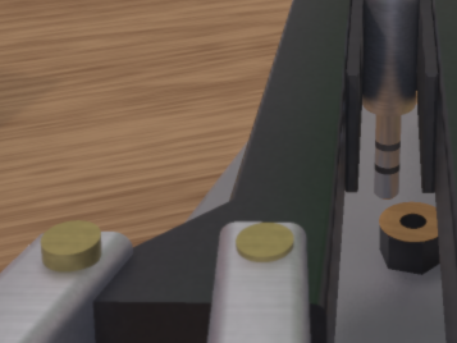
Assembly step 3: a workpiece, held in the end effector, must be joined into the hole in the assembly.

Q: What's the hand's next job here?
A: Move the workpiece 3.9 mm right and 3.8 mm farther from the camera. Then guide it straight in.
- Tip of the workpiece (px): (386, 194)
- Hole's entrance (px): (413, 221)
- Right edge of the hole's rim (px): (426, 221)
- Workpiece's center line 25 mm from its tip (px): (391, 27)
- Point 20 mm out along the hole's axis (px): (416, 94)
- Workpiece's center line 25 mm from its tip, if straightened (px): (389, 27)
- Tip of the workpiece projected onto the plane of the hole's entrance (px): (385, 236)
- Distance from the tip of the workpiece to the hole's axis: 5.4 mm
